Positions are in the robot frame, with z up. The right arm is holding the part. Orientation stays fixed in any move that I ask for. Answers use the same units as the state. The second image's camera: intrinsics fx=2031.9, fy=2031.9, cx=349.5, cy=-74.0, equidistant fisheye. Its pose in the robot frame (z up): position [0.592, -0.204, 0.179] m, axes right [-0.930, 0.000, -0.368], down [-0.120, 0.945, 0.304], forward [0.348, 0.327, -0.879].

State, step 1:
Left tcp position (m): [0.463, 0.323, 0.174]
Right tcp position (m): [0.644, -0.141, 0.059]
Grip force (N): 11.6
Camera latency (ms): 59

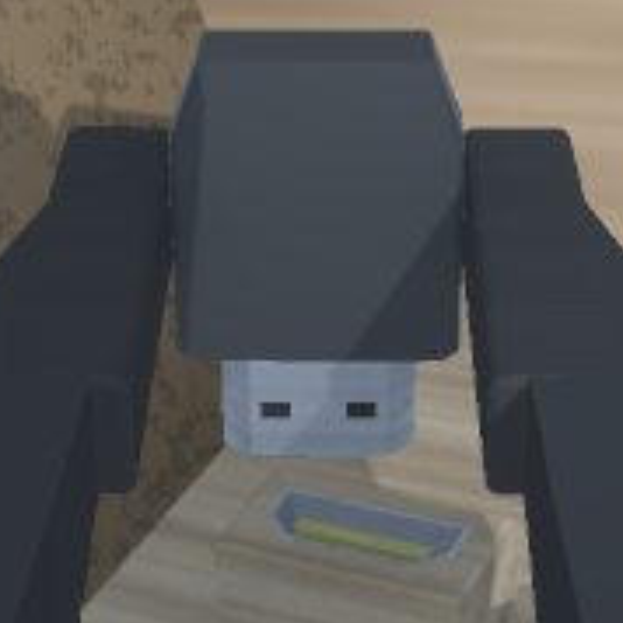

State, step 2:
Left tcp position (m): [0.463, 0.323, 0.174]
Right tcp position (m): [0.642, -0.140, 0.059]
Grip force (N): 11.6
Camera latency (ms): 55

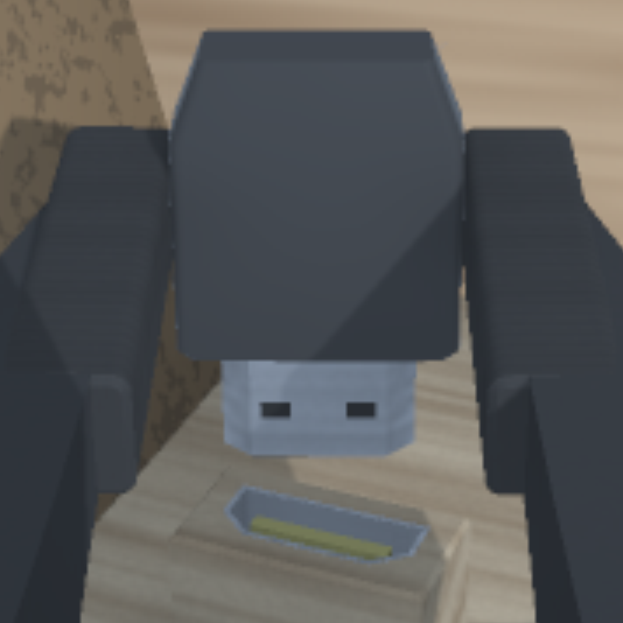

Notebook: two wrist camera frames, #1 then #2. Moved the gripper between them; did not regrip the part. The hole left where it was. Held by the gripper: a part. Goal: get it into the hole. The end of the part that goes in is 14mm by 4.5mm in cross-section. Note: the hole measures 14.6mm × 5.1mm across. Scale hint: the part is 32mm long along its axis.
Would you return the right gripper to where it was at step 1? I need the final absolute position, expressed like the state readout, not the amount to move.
[0.644, -0.141, 0.059]
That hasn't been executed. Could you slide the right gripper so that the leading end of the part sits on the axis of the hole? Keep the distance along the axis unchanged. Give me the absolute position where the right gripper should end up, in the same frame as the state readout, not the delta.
[0.642, -0.140, 0.059]
